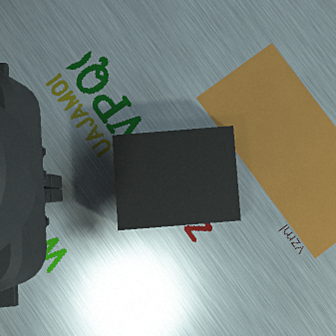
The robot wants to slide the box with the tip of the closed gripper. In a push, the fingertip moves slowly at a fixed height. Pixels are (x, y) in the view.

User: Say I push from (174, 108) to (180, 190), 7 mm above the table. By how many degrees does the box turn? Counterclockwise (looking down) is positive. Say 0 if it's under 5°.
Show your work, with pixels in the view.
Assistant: In the view, it goes mostly down.
The center of mass is at (178, 178).
The push's line passes through the center of mass.
Pushing down, through the center of mass, slides it with almost no turn.
Answer: 0
